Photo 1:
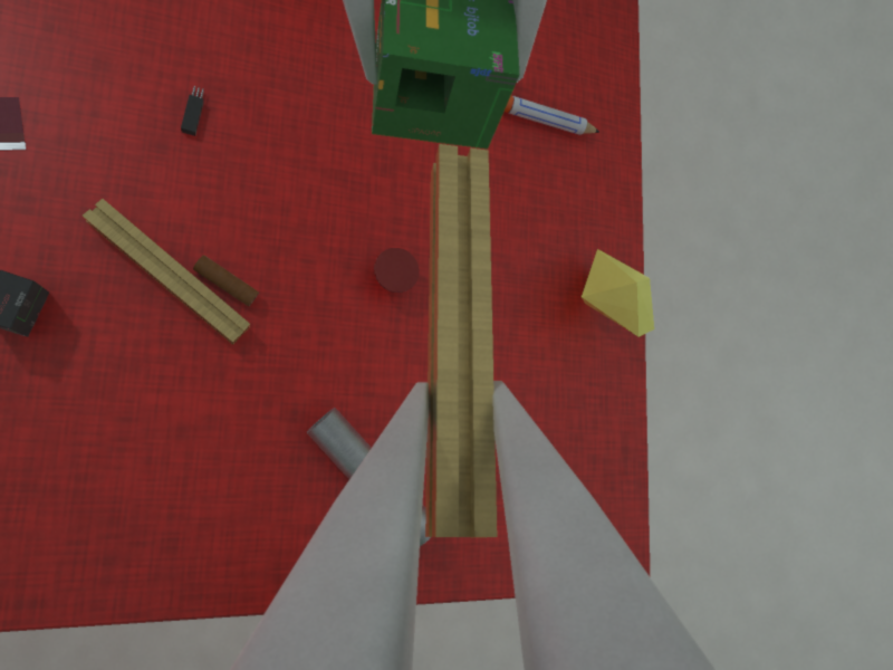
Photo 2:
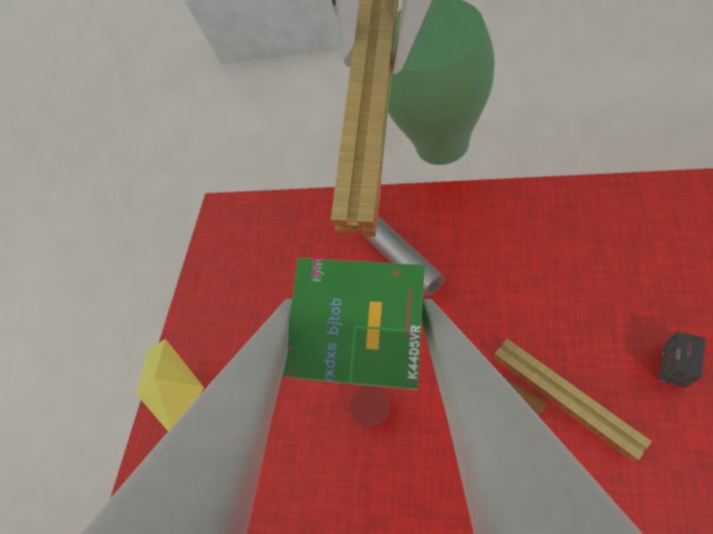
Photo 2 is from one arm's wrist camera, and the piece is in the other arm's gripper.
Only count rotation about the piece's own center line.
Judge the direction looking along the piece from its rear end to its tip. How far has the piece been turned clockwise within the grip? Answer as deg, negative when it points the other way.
13

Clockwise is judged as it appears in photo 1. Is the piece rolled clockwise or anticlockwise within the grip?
Clockwise

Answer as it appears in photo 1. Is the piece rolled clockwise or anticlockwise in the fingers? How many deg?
13° clockwise

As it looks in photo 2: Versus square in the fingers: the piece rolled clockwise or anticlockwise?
Anticlockwise
